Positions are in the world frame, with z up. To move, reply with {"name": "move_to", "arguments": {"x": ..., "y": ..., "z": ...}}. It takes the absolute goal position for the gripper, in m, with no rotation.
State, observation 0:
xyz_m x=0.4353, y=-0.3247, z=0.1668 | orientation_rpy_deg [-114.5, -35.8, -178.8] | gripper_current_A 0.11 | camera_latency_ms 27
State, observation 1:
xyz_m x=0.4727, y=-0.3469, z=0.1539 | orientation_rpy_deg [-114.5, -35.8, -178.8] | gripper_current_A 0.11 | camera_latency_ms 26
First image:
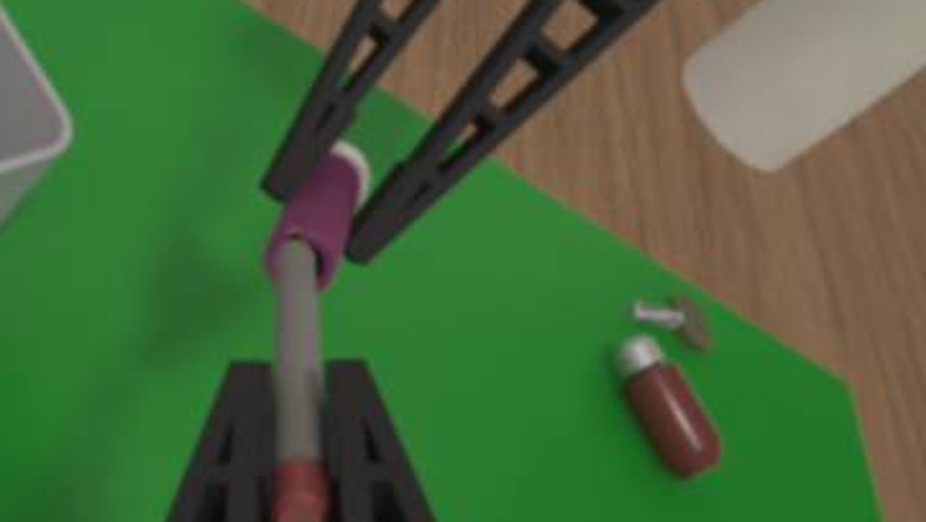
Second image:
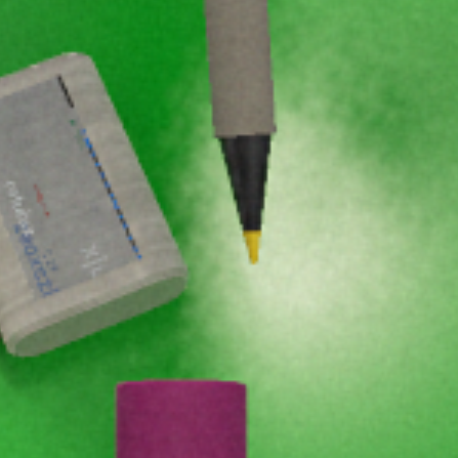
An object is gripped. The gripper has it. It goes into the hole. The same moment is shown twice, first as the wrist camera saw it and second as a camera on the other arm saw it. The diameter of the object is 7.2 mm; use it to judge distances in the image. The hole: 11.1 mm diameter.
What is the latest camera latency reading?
26 ms

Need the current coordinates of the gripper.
x=0.4727, y=-0.3469, z=0.1539

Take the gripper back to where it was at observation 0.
{"name": "move_to", "arguments": {"x": 0.4353, "y": -0.3247, "z": 0.1668}}
